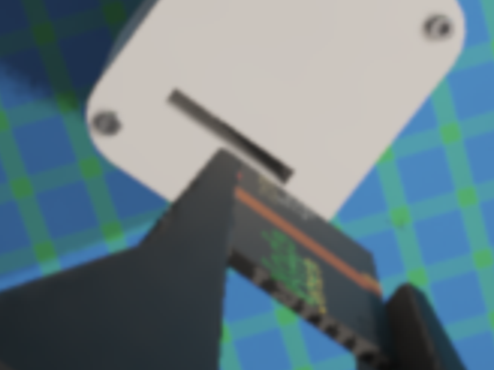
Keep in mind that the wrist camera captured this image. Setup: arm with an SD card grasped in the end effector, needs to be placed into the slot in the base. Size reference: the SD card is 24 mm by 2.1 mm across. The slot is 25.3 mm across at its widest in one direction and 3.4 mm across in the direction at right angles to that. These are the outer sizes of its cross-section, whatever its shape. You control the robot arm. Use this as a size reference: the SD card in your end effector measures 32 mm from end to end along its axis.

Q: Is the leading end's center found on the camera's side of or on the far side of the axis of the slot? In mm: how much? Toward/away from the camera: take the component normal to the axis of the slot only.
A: 2 mm to the camera's side
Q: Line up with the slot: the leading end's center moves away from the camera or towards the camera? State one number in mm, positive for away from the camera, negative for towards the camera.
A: +2
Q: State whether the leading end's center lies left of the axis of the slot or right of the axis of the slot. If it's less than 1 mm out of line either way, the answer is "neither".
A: right
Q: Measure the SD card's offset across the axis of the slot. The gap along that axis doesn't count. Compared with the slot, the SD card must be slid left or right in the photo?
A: Left
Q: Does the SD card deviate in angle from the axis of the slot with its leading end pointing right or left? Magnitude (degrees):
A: 3° right
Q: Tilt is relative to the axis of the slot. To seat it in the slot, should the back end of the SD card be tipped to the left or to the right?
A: right
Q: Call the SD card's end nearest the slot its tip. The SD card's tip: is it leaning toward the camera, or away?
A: away
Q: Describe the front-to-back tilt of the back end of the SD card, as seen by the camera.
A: Leaning toward the camera
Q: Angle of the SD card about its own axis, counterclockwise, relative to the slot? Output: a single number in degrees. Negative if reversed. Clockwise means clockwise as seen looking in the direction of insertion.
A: 0
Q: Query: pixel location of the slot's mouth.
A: (230, 137)
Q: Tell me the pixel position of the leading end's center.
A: (295, 206)
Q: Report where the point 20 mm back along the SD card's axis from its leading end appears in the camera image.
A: (298, 263)
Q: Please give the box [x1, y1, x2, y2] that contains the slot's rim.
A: [163, 86, 296, 186]
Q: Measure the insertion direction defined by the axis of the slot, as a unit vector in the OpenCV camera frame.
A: [-0.06, -0.22, 0.97]
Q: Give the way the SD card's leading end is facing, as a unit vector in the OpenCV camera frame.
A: [0.00, -0.18, 0.98]
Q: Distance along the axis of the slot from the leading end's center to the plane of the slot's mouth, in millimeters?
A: 40 mm
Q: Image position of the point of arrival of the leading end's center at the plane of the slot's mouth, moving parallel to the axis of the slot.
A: (278, 122)
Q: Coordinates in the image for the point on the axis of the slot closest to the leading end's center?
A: (234, 226)
